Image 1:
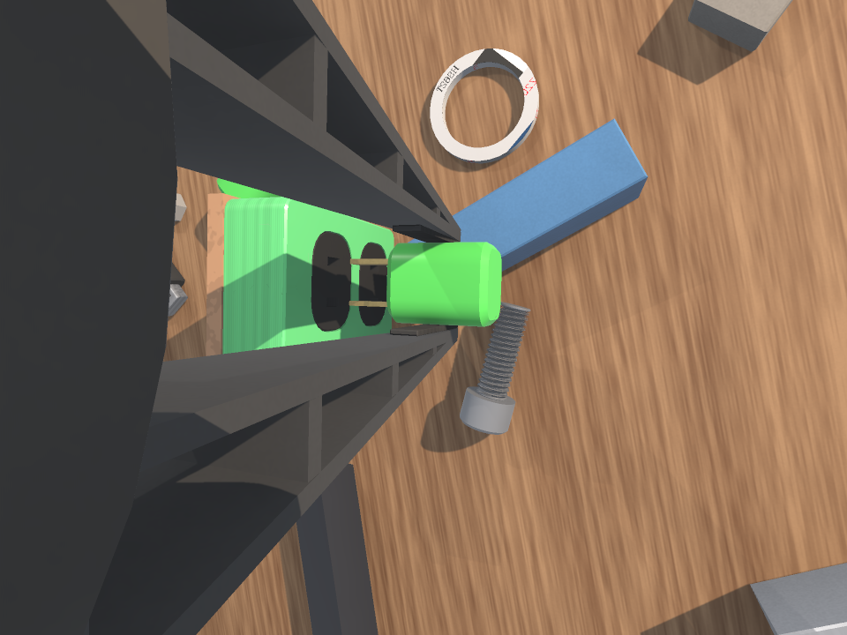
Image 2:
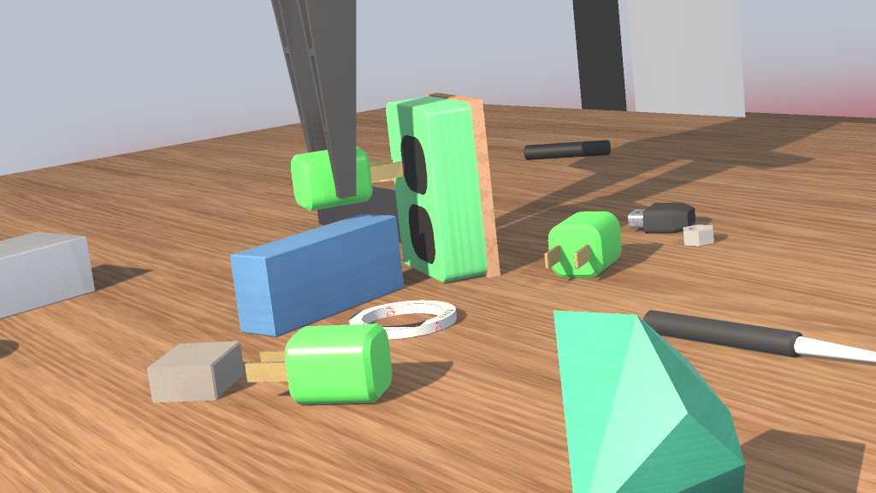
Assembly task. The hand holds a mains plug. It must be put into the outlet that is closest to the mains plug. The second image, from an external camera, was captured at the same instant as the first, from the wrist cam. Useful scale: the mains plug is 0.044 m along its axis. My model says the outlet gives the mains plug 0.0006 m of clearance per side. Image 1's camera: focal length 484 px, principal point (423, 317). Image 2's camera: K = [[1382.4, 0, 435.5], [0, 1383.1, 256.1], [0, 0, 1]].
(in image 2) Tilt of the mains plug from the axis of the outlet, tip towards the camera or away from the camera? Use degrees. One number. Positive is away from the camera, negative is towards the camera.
0
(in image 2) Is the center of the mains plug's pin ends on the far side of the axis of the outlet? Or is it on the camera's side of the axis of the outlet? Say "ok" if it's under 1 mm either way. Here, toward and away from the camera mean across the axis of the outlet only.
ok
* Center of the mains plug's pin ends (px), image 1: (353, 282)
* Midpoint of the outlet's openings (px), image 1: (333, 282)
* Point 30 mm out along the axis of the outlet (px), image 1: (422, 284)
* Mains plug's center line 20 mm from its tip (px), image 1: (413, 283)
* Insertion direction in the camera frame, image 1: [-0.94, -0.05, 0.33]
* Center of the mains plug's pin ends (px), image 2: (397, 167)
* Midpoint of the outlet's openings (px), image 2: (413, 164)
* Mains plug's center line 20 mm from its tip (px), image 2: (353, 174)
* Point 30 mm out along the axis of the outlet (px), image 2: (347, 175)
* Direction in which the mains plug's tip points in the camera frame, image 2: [0.93, -0.17, 0.34]
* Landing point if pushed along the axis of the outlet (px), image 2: (413, 164)
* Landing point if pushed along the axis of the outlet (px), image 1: (333, 282)
